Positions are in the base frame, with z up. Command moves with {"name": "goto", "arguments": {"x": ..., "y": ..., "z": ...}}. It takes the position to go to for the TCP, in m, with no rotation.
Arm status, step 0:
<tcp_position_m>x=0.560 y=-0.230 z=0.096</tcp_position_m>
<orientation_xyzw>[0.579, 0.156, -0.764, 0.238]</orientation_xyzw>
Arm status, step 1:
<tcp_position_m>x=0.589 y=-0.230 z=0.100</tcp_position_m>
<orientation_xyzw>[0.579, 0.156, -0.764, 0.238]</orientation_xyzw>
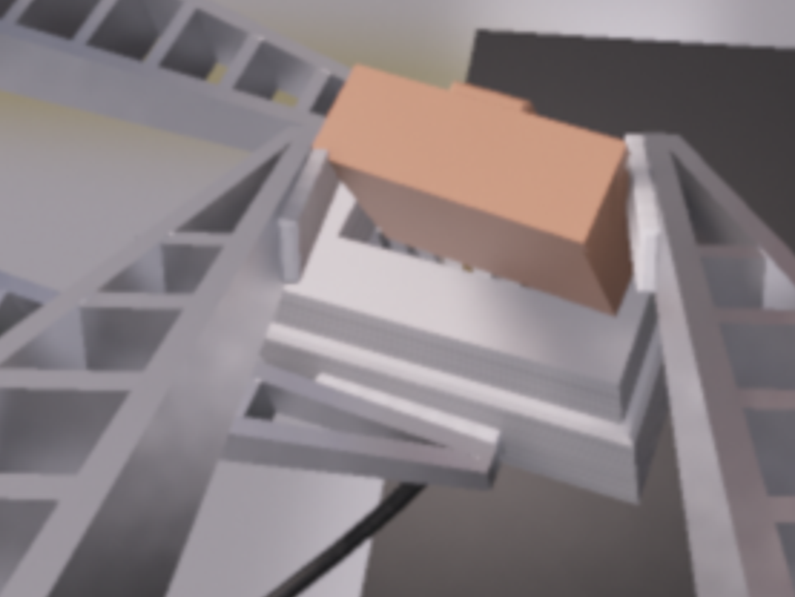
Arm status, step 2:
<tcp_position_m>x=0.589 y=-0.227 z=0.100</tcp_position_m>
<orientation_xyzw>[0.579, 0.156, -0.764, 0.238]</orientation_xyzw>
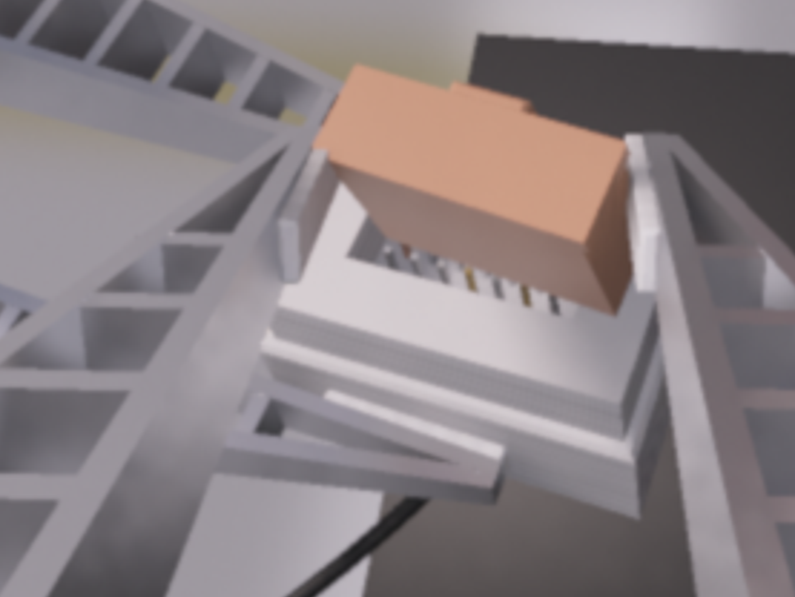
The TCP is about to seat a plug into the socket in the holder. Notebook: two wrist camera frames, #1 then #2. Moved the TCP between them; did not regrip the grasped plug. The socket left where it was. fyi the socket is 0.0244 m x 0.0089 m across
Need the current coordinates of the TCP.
x=0.589 y=-0.227 z=0.100
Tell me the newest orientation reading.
[0.579, 0.156, -0.764, 0.238]
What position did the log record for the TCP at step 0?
x=0.560 y=-0.230 z=0.096
